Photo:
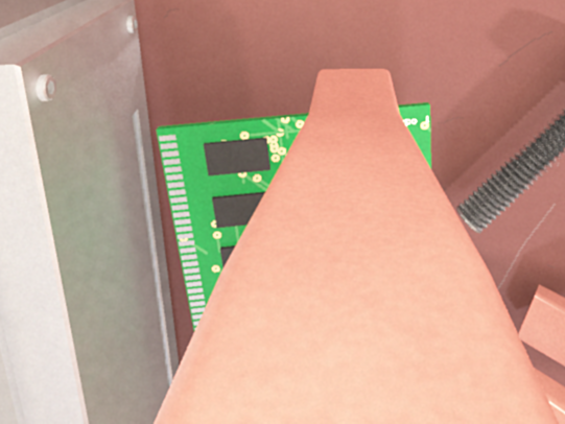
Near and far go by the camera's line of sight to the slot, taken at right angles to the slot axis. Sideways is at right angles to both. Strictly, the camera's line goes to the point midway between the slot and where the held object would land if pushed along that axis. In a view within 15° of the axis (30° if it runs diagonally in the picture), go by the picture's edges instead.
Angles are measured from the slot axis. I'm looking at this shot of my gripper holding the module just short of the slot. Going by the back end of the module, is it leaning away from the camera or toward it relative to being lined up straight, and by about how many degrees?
Toward the camera, 2°
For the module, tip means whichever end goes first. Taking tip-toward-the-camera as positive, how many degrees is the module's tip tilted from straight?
-2 degrees
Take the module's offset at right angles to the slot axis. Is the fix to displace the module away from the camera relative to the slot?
Yes
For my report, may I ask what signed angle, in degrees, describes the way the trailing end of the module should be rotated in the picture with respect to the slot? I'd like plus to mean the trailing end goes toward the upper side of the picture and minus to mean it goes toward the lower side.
-2°
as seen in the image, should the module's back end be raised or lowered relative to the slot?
it should be lowered.
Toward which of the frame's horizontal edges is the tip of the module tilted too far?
Toward the bottom edge
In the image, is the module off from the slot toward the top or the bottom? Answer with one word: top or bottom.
bottom
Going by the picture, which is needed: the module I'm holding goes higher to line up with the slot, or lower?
higher
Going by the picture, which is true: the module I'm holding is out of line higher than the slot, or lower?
lower
